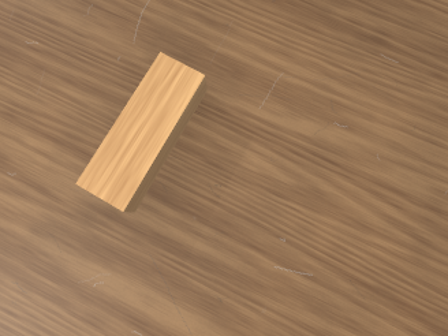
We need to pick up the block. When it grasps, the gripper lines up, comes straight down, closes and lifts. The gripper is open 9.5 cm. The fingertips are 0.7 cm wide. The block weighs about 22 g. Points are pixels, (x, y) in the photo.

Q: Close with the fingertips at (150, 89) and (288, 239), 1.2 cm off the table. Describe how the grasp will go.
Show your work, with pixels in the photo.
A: Way in: a finger hits the block at (140, 85).
Answer: A finger hits the block on the way in.
